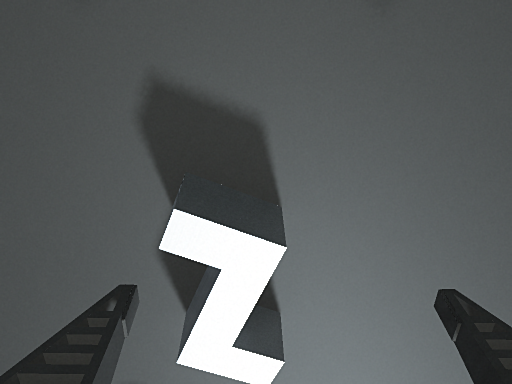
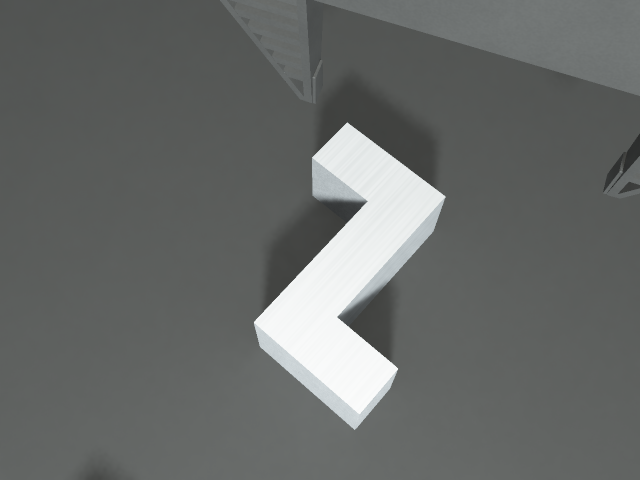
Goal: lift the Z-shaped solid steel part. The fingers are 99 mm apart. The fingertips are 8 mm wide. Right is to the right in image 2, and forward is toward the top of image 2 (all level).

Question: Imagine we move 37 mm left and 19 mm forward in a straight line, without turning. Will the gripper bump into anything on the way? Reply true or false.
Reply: false
